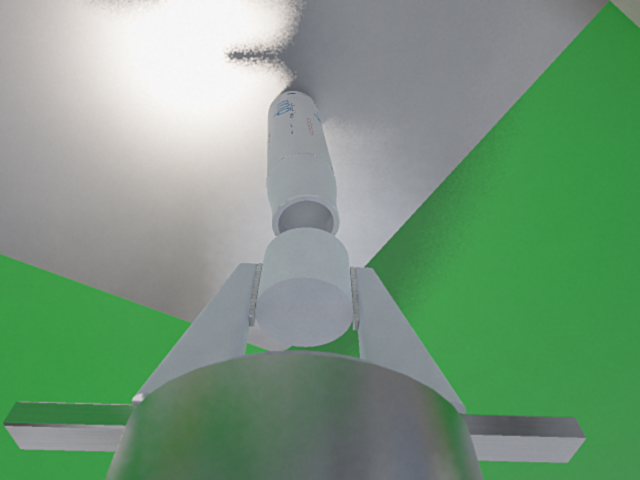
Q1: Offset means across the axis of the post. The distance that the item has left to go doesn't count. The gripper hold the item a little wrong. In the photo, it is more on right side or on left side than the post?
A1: Left side

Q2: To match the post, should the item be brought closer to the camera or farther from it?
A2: Closer

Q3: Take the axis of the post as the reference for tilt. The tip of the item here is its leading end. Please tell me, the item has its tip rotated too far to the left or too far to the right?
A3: Too far to the right.
